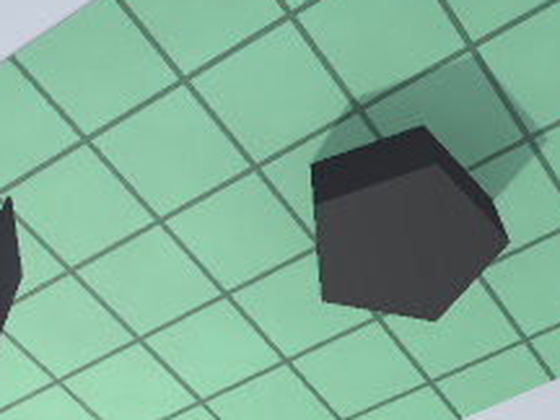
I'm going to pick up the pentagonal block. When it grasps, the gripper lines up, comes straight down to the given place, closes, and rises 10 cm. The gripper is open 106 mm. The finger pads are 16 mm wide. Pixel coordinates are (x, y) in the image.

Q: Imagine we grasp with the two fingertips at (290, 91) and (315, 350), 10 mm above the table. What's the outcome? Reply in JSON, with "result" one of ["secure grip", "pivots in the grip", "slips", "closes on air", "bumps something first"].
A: {"result": "secure grip"}
